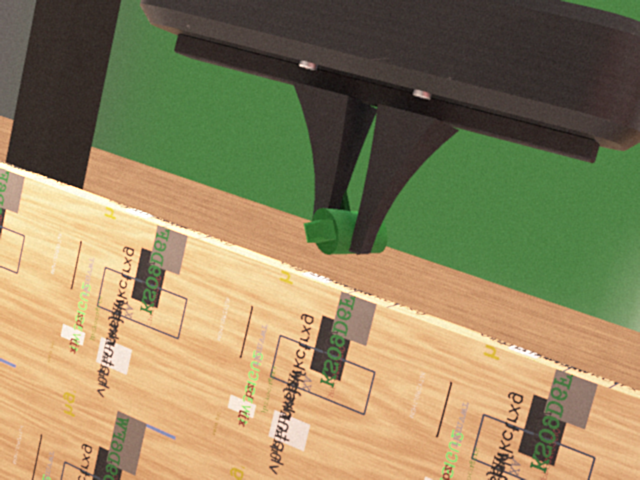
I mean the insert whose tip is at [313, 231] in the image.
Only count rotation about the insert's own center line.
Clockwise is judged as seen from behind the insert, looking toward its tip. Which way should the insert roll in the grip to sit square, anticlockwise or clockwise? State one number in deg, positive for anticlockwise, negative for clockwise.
+27.0
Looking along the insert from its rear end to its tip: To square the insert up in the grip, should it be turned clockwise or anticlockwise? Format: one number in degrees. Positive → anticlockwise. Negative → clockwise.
+27.0
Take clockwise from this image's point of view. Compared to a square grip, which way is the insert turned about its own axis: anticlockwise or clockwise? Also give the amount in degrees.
anticlockwise, 27.0°
